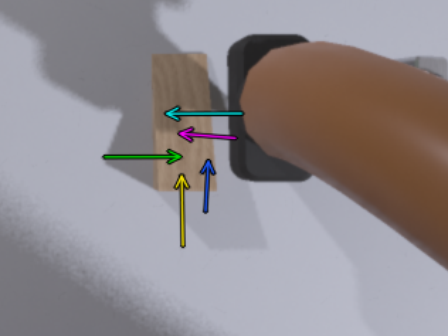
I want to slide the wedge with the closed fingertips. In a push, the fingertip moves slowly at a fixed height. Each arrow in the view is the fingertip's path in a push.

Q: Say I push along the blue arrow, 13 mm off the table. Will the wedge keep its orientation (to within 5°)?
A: No.
